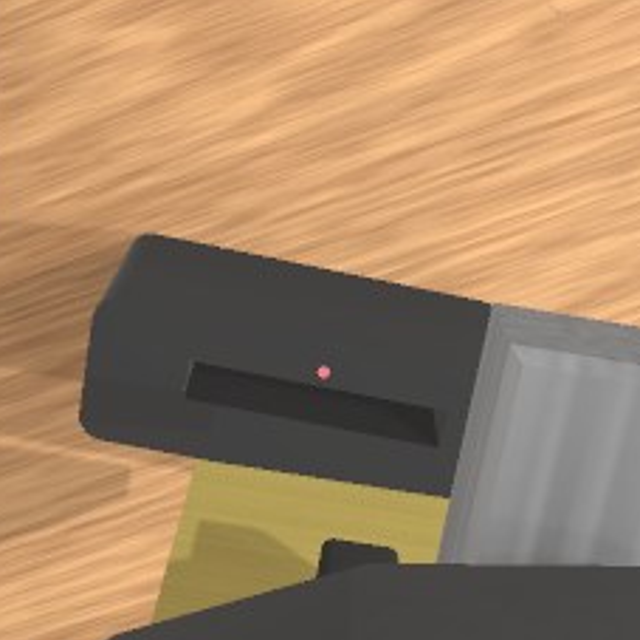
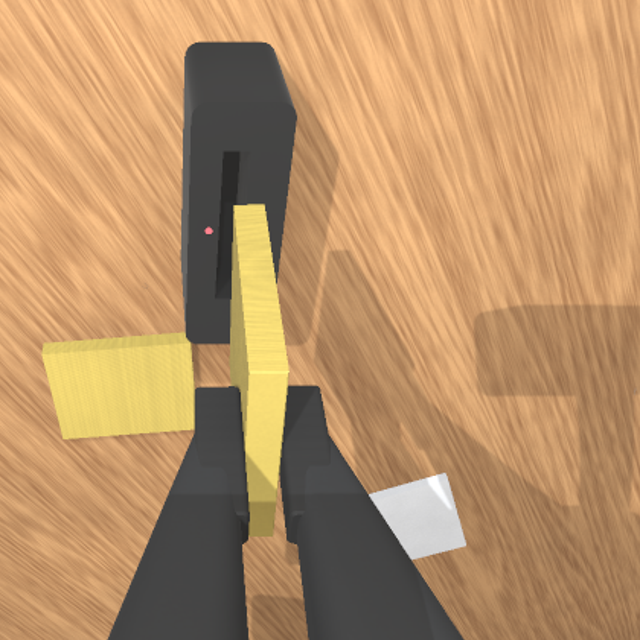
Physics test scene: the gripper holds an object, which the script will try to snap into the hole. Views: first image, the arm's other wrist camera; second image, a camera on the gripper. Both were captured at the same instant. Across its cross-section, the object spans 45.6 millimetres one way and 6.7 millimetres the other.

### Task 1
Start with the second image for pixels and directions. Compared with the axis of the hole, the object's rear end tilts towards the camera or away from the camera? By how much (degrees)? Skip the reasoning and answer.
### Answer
0.1 degrees away

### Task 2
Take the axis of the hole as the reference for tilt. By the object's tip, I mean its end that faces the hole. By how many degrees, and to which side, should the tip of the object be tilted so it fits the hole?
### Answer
2.2° to the left

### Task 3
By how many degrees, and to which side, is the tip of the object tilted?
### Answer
2.2° to the right

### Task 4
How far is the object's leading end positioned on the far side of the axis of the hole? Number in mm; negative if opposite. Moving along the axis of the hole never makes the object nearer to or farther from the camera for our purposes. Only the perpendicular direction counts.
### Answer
-5

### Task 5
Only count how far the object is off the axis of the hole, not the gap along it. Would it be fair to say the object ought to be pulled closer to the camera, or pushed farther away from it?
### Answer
pushed

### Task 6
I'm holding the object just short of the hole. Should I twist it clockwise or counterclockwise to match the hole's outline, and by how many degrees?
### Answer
Clockwise, 2.3 degrees.

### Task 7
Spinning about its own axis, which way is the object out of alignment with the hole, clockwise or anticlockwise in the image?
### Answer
It's out anticlockwise.
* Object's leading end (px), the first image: [344, 502]
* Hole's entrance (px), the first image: [316, 405]
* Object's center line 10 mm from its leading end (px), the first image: [344, 531]
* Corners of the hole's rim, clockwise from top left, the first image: [189, 360], [448, 411], [439, 448], [183, 398]
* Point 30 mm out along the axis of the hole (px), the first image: [312, 478]
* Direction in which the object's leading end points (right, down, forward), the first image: [0.00, -0.38, 0.93]
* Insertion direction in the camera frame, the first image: [0.00, -0.41, 0.91]
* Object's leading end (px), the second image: [245, 290]
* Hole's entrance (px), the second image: [231, 230]
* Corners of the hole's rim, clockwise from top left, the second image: [223, 151], [250, 151], [238, 298], [214, 298]
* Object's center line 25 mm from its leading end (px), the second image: [252, 357]
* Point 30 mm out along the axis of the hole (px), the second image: [241, 293]
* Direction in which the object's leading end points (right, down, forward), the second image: [0.00, -0.69, 0.72]
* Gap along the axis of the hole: 36 mm
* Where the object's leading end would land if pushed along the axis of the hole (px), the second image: [233, 214]
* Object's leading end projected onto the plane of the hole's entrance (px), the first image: [344, 410]

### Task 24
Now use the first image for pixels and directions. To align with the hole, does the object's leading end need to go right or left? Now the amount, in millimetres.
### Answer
5 mm left

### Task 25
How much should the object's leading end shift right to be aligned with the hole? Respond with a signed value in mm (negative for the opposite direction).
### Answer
-5
